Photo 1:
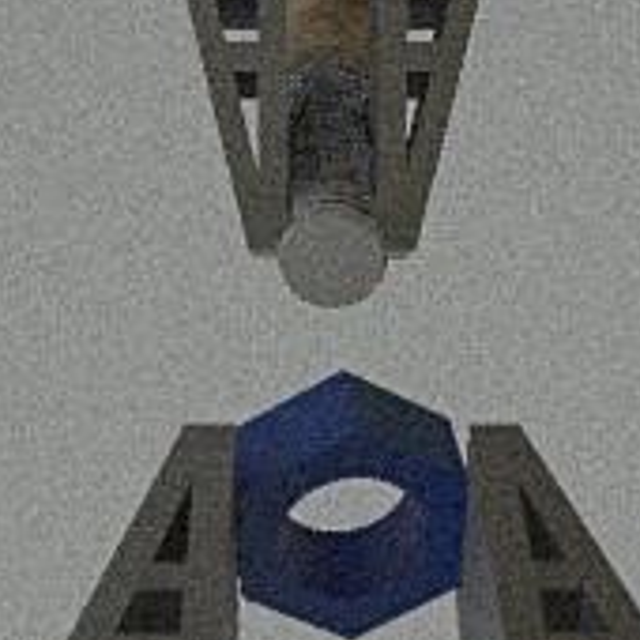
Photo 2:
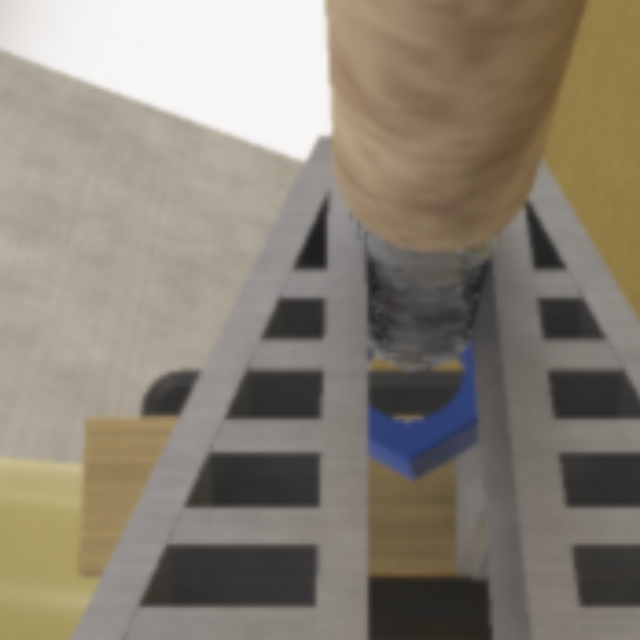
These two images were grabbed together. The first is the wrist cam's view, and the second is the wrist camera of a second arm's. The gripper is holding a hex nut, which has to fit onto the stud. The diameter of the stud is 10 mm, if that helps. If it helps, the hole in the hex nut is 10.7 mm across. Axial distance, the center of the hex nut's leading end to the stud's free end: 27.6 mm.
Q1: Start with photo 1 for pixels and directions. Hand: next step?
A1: Tilt the hex nut's tail end 5 degrees left and 2 degrees away from the camera, pivoting on its leading end. Move the hex nut 2.3 mm towards the camera. Then guide it straight on.
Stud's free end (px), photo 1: (332, 262)
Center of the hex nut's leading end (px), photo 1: (340, 473)
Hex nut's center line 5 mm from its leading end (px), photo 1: (348, 512)
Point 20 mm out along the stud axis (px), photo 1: (337, 391)
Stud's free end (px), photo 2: (416, 311)
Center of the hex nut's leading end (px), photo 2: (408, 365)
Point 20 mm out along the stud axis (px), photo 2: (409, 370)
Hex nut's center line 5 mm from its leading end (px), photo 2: (411, 379)
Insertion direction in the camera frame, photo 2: [0.00, -0.32, -0.95]
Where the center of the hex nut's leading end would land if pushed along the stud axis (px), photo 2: (417, 282)
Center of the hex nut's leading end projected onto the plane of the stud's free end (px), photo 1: (333, 285)
